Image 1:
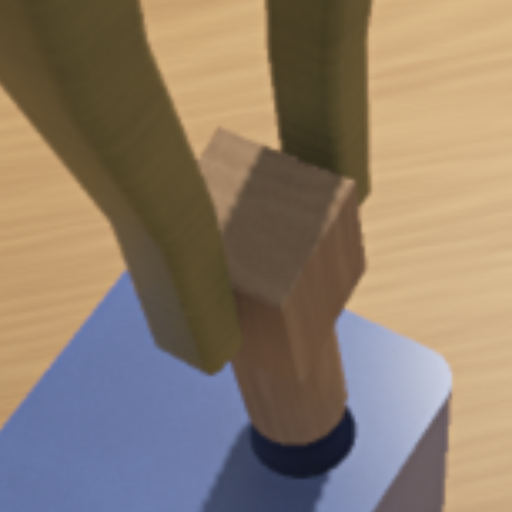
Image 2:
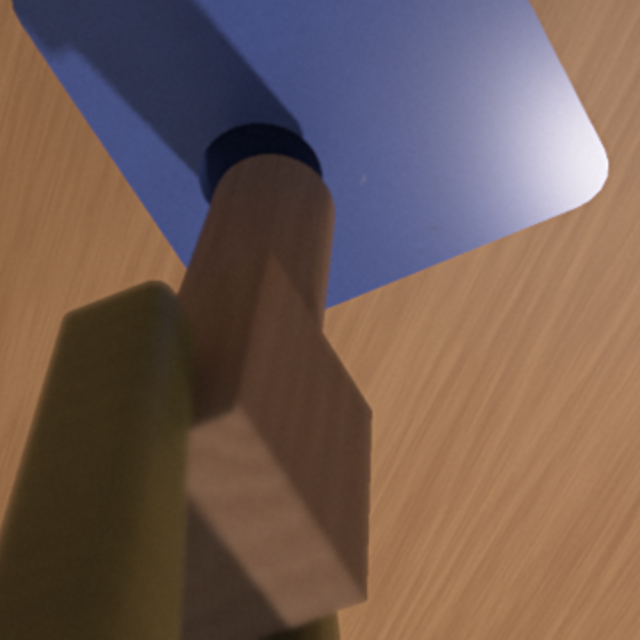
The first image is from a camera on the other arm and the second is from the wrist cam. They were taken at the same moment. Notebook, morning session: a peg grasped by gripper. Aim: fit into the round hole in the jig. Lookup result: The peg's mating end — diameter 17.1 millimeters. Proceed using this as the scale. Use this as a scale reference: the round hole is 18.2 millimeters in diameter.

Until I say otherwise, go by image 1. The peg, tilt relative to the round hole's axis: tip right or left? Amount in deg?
4° right

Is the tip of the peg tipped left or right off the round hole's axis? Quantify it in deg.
4° right

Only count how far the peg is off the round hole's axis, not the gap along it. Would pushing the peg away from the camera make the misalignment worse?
Yes

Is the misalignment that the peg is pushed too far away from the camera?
Yes

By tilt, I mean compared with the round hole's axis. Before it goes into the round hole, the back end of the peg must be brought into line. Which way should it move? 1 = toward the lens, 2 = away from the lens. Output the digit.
2

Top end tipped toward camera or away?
toward
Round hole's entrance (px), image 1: (302, 431)
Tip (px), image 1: (295, 396)
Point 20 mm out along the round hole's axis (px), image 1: (297, 368)
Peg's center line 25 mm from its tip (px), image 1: (279, 332)
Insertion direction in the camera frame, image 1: [0.03, 0.50, 0.87]
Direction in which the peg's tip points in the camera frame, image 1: [0.09, 0.36, 0.93]
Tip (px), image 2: (273, 211)
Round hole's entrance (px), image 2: (260, 177)
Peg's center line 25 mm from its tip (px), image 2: (250, 308)
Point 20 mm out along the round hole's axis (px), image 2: (257, 260)
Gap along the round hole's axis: 8.3 mm
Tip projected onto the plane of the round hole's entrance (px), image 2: (273, 179)
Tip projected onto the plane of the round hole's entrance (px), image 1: (298, 421)
